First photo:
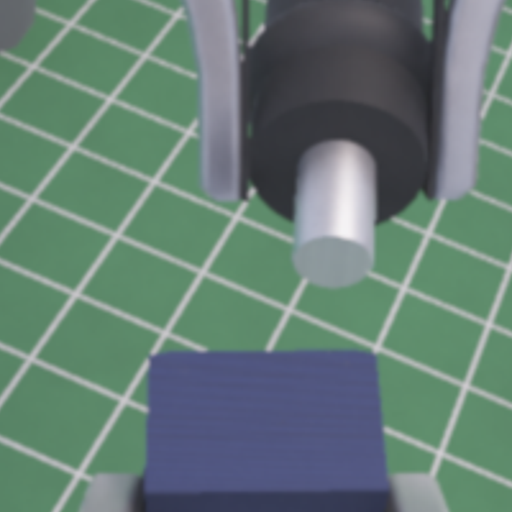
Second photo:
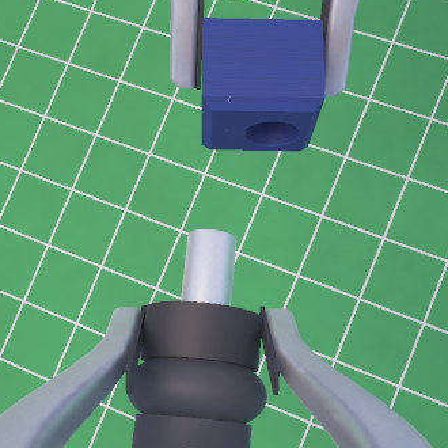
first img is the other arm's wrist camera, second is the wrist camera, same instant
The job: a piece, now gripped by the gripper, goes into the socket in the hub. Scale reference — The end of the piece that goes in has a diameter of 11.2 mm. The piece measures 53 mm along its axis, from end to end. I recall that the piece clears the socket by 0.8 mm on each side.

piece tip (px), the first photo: (332, 262)
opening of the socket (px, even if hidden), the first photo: (235, 405)
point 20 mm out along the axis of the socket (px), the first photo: (232, 284)
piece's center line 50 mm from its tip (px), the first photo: (343, 27)
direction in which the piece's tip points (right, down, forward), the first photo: [-0.07, 0.82, -0.57]
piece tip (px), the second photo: (212, 236)
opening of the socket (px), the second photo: (271, 134)
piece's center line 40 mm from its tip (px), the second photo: (194, 413)
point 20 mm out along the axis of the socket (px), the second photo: (272, 215)
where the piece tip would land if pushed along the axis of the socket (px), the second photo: (213, 135)
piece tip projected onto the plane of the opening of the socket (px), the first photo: (343, 409)
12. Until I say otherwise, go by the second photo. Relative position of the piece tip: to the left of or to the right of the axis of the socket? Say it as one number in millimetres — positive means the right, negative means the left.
-13.8
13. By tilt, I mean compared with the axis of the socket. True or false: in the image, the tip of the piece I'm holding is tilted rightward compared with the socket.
True
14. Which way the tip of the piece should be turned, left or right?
It should be turned to the left.
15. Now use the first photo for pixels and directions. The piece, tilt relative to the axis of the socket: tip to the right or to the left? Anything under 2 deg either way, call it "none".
left
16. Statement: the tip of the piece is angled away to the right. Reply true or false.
false
